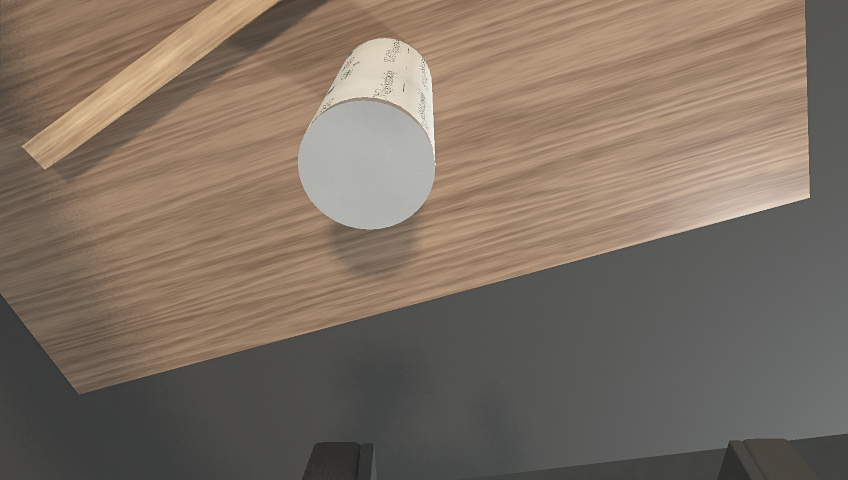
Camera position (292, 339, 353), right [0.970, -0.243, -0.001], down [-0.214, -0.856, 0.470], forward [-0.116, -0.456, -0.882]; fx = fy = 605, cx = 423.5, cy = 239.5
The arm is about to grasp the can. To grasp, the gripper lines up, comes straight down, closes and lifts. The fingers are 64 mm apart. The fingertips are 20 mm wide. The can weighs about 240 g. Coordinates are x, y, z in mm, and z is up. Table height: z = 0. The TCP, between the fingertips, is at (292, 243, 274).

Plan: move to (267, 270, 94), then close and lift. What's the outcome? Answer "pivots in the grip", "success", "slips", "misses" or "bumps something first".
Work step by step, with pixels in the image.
Open fingertips: (333, 109) and (480, 108)
Their height above the table: 94 mm
Way in: a finger hits the can at (320, 162).
Answer: bumps something first
